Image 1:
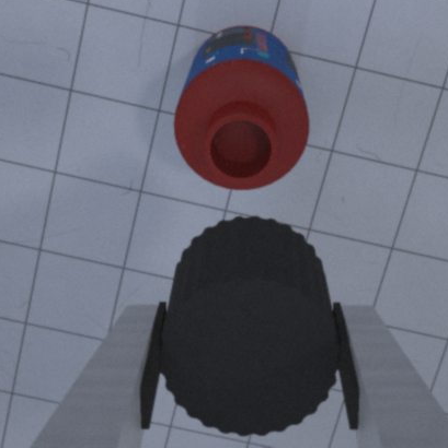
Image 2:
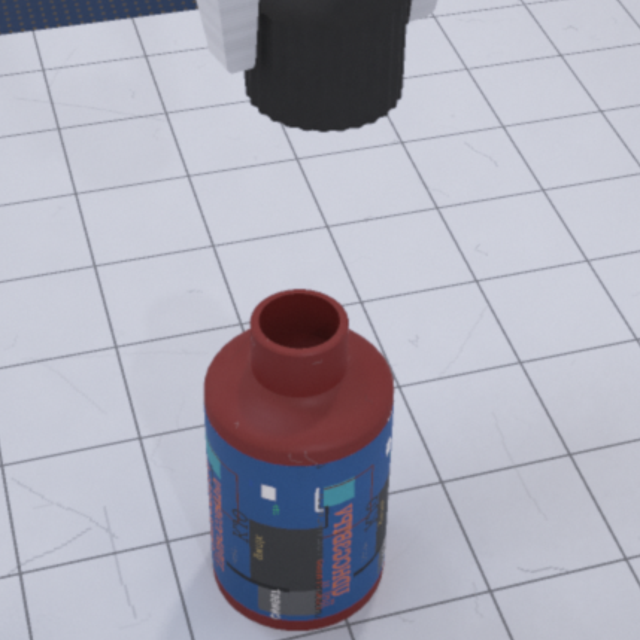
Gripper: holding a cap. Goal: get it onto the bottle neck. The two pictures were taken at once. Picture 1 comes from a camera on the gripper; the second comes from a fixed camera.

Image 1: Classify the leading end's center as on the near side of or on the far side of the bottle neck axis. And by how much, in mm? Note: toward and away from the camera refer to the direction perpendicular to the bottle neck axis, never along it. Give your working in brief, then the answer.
Image 1: leading end at [249, 285], bottle neck at [240, 149]
Image 2: leading end at [323, 86], bottle neck at [299, 320]
Let g be the gap along the axis, d the offset away from image 1's camera, and s the offset to the right in image 1
s ≈ 2.5 mm
In image 1 it looks 24.2 mm out along the axis: 0.35 g + 0.94 d - 0.02 s = 24.2
In image 2 it looks 40.6 mm out along the axis: 0.73 g - 0.6 d + 0.32 s = 40.6
Solving: g = 58.0 mm, d = 4.2 mm
Final answer: far side, 4.2 mm
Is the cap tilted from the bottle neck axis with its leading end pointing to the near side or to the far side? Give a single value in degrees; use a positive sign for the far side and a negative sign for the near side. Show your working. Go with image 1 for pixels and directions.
If it were straight, the cap would be seen about 32° from end-on
It's seen about 32° from end-on
Its tail end leans 32 - 32 = 0°
Final answer: 0
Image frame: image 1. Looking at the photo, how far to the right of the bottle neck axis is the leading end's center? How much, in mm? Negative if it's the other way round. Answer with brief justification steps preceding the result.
Leading end at [249, 285], bottle neck at [240, 149]
Gap along the axis ≈ 57.8 mm
Pushed straight on, it lands at [249, 164]
Its miss has a component of 9.4 px right
Scale that way ≈ 3.8 px/mm
Offset = 9.4 / 3.8 = 2.5 mm
Final answer: 2.5
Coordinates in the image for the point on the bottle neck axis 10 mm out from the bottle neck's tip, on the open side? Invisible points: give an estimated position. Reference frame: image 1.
[240, 163]
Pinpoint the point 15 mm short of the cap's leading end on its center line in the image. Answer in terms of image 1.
[249, 338]
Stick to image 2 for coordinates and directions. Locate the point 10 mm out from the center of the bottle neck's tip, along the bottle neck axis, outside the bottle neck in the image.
[299, 282]
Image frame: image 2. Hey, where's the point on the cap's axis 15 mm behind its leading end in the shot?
[325, 11]
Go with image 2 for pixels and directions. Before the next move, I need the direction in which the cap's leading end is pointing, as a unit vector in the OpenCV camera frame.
[-0.04, 0.76, 0.65]
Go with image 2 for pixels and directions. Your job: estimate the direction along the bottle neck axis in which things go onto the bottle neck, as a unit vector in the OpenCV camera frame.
[-0.04, 0.76, 0.65]
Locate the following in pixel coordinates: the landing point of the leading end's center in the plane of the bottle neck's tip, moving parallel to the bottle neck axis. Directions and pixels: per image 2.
[320, 328]
